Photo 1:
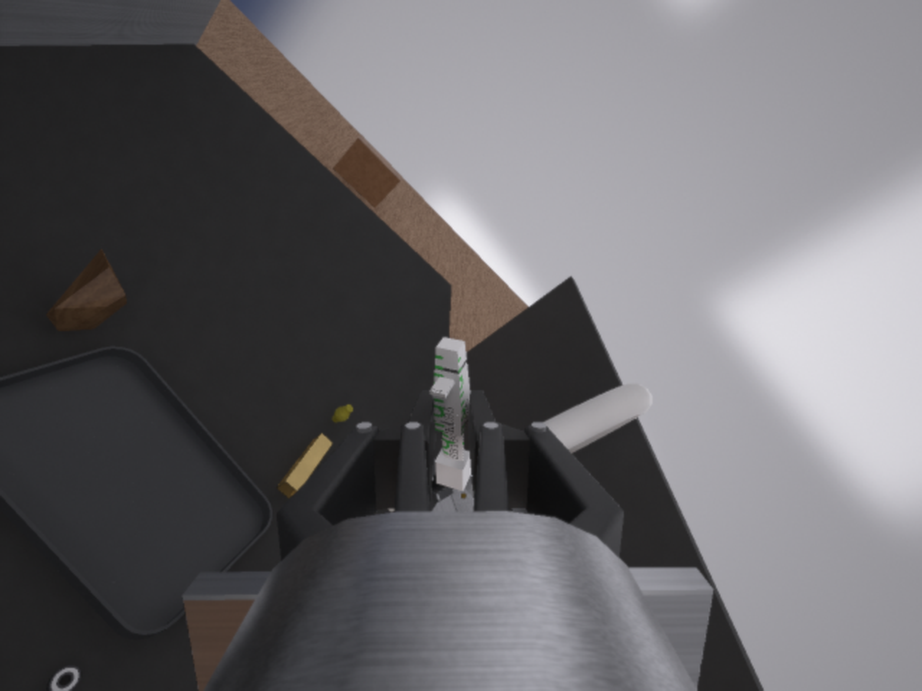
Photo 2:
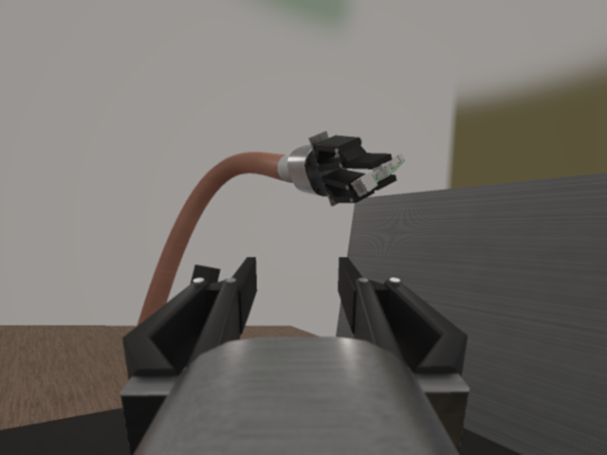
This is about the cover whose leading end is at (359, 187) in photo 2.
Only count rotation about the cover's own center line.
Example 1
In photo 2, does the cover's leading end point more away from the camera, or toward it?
Toward

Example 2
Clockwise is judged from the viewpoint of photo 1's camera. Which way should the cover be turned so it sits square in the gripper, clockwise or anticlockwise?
Anticlockwise

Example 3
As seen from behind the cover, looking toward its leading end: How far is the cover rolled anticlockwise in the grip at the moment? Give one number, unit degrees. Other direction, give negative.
-22

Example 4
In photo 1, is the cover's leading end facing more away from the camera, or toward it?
Away
